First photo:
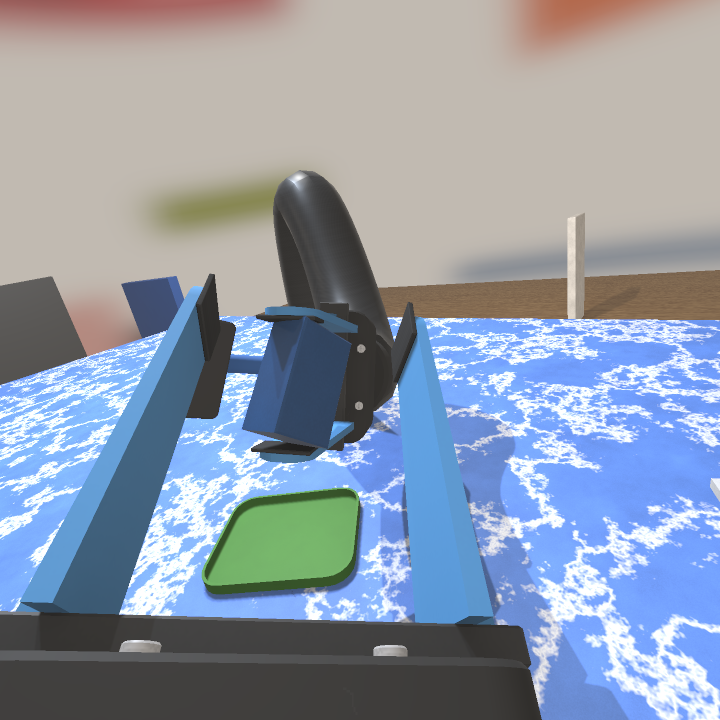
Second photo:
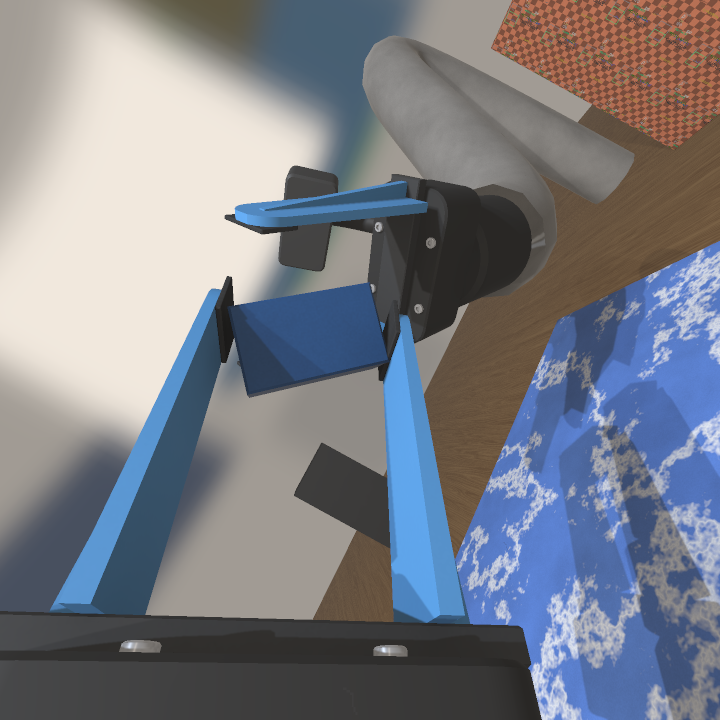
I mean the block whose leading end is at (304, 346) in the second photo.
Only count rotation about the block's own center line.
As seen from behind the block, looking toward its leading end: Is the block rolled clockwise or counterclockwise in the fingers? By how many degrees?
Counterclockwise, 20.0°
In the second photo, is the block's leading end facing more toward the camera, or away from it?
Away
